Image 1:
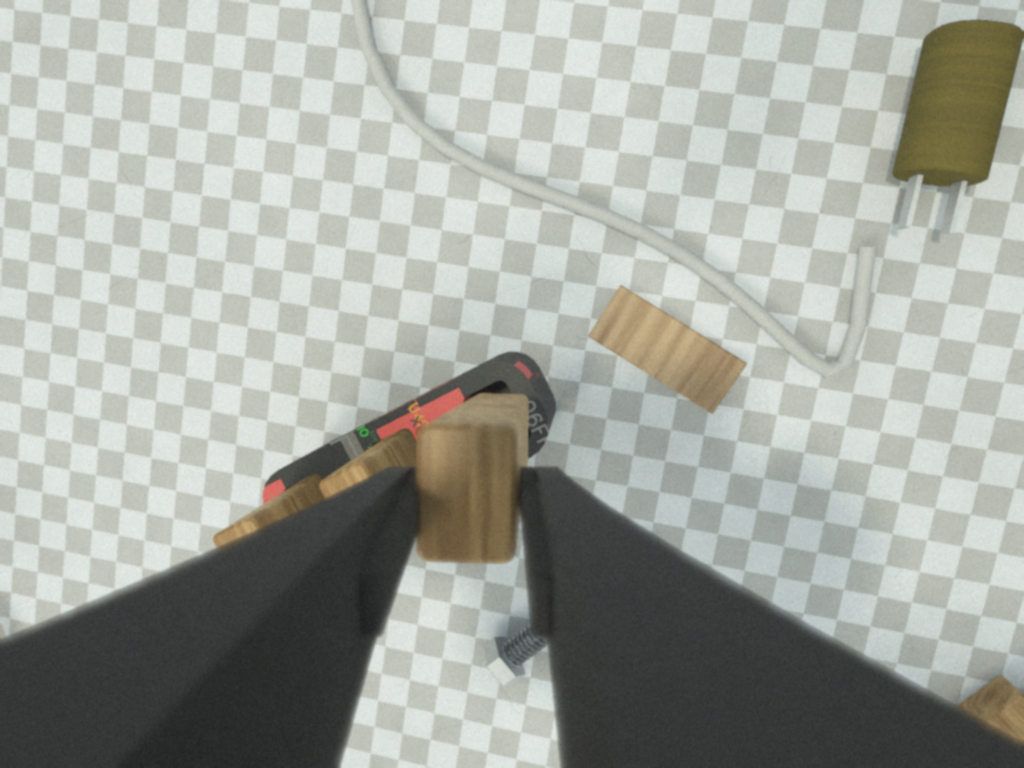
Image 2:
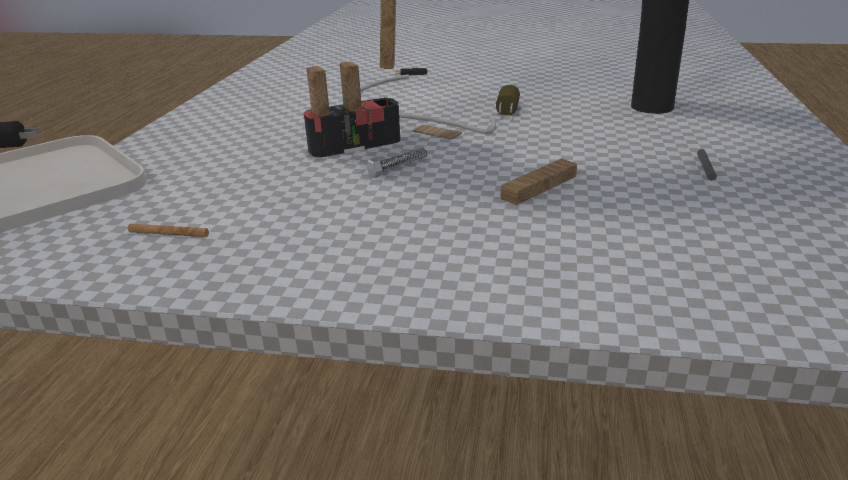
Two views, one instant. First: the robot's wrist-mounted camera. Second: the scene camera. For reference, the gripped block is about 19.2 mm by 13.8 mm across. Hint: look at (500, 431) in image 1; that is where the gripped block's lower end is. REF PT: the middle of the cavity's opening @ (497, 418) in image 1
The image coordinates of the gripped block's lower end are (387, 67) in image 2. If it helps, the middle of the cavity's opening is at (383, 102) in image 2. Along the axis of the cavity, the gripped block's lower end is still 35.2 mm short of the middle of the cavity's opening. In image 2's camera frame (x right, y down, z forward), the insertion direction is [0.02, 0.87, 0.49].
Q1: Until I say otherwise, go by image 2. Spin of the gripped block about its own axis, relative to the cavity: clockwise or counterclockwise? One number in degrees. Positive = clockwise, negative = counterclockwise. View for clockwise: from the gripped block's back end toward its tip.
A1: 28
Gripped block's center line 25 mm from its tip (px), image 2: (387, 41)
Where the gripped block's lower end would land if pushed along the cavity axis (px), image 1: (516, 409)
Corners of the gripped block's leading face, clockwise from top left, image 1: (477, 396), (525, 397), (524, 466), (476, 465)
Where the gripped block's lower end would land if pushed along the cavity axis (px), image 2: (389, 101)
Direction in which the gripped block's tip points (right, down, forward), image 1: [0.06, -0.04, 1.00]
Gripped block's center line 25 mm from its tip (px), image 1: (494, 443)
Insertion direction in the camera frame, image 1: [0.13, -0.12, 0.98]

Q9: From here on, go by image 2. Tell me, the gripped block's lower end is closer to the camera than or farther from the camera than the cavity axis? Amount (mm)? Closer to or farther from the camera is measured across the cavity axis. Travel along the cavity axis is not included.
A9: 2 mm farther

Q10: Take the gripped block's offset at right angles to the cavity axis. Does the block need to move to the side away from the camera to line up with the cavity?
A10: No
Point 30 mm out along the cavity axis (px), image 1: (481, 437)
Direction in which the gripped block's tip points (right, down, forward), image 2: [-0.05, 0.91, 0.41]

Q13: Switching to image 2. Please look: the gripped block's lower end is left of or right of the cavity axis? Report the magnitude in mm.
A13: 6 mm right

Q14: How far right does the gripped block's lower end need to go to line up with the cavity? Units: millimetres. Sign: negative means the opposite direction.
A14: -6
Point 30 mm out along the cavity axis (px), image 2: (381, 73)

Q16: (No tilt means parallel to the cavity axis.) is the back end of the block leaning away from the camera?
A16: yes

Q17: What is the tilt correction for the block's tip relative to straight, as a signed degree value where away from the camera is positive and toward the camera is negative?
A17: +4°
